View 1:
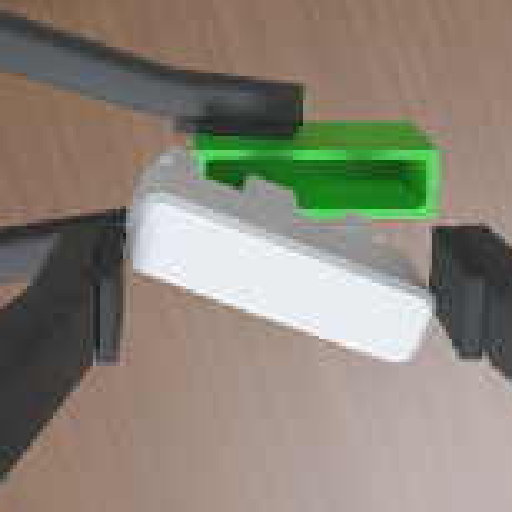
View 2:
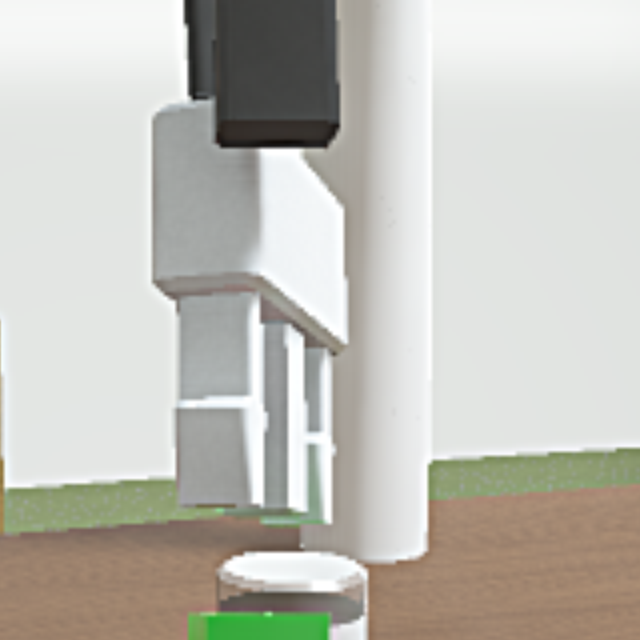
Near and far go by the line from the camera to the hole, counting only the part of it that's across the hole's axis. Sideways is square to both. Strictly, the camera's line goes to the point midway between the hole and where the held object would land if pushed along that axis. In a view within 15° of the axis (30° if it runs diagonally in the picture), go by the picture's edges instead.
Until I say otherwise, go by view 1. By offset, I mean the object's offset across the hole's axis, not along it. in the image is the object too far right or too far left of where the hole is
too far left

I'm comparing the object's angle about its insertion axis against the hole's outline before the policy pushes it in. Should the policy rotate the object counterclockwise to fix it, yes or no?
Yes.

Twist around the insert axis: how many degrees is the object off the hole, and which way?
21.0°, clockwise

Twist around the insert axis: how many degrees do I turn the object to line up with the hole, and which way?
21.0°, counterclockwise

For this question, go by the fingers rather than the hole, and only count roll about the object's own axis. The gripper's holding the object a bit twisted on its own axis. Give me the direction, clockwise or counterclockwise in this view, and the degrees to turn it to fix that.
Counterclockwise, 21.0°

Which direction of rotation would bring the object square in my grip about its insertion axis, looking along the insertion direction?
Counterclockwise
